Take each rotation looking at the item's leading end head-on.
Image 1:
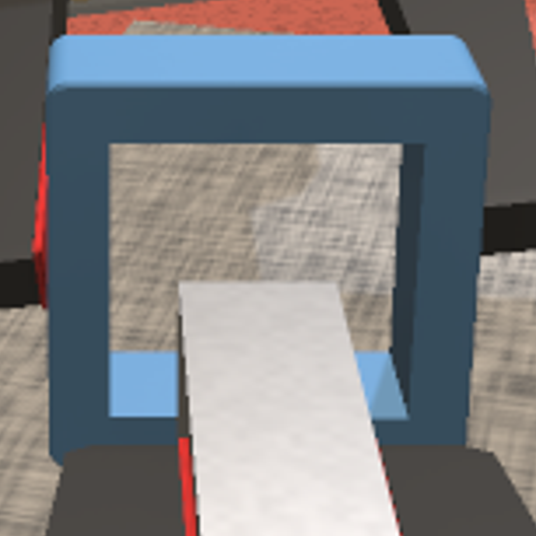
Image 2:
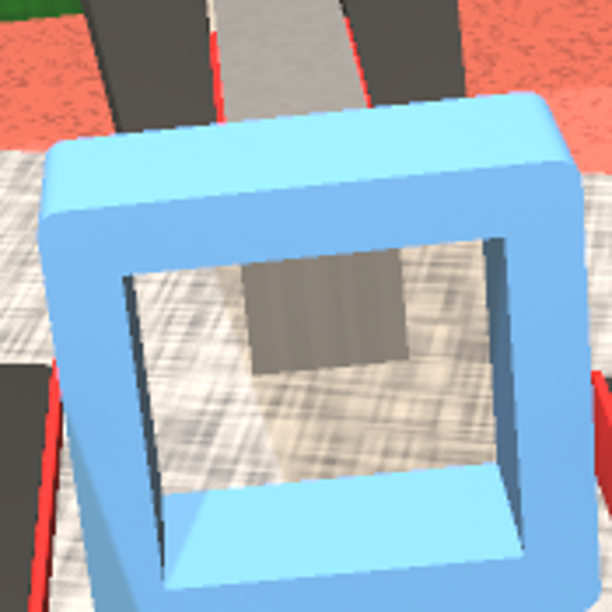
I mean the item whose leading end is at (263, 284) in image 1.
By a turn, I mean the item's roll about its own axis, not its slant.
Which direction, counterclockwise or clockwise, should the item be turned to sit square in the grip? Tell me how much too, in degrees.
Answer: Counterclockwise, 8°
